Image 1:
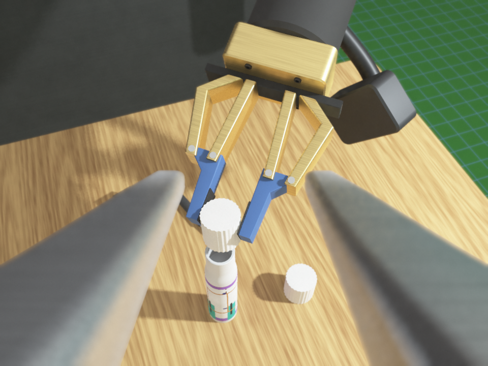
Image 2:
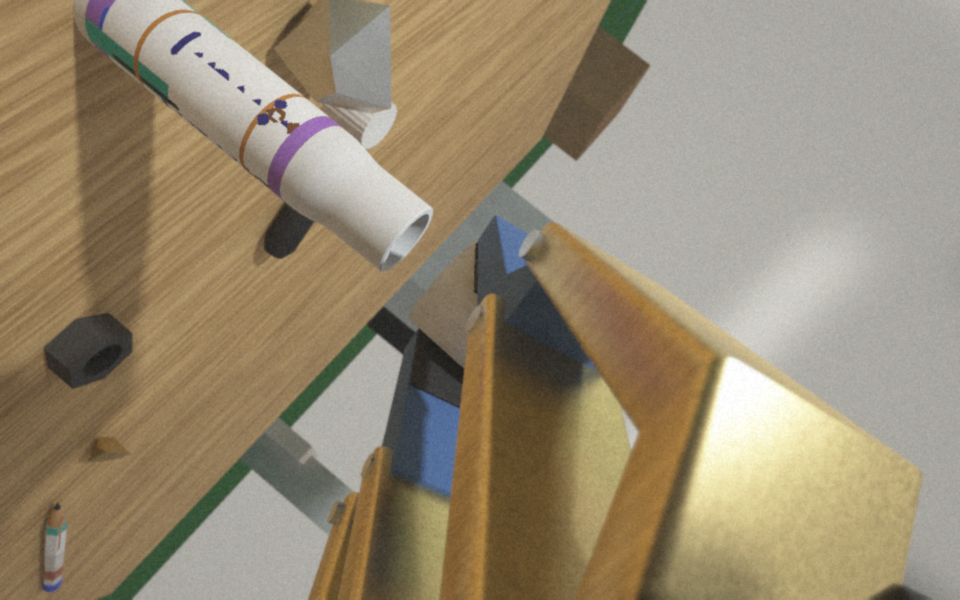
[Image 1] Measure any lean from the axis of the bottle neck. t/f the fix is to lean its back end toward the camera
true
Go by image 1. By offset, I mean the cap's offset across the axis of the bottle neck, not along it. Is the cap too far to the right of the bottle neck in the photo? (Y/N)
Y
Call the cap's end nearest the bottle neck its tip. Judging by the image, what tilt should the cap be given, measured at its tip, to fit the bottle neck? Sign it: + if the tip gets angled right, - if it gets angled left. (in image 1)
-2°
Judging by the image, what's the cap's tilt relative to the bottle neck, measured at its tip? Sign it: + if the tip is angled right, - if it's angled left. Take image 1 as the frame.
2°
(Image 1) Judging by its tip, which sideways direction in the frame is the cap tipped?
Right
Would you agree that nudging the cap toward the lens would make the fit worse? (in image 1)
No
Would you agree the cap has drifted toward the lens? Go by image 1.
No
